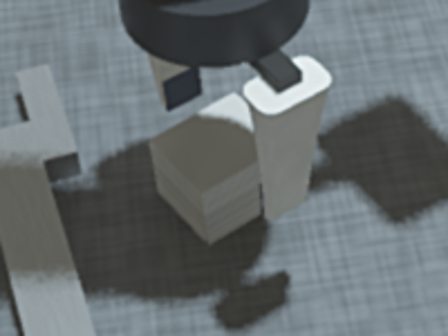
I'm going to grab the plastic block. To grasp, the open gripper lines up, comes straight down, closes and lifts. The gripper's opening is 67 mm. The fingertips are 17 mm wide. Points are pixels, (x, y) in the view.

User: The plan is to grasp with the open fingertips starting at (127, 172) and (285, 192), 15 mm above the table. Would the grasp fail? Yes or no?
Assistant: No
